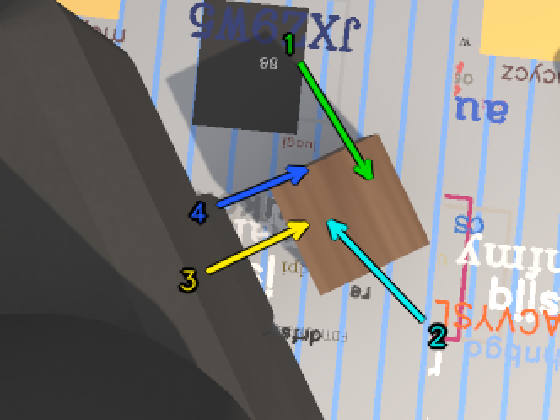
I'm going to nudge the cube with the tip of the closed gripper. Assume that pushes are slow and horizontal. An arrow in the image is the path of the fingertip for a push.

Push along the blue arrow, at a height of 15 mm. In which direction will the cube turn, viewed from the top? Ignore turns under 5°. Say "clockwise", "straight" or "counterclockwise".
clockwise
